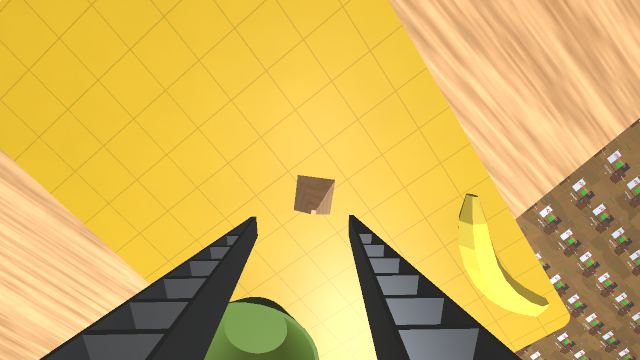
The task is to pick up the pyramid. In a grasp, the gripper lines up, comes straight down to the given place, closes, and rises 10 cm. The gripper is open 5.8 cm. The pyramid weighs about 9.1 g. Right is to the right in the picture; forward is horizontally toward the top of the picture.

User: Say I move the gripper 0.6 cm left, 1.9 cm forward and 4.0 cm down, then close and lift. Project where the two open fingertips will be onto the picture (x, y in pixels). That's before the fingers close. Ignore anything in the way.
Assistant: (260, 181) and (335, 180)

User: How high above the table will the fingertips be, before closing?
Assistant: 2.0 cm

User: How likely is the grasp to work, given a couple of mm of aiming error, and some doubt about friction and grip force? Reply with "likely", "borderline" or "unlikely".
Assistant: unlikely

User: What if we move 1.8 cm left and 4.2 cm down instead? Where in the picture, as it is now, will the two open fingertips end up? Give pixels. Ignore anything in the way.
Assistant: (247, 203) and (319, 202)

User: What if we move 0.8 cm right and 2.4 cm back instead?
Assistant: (272, 260) and (360, 258)
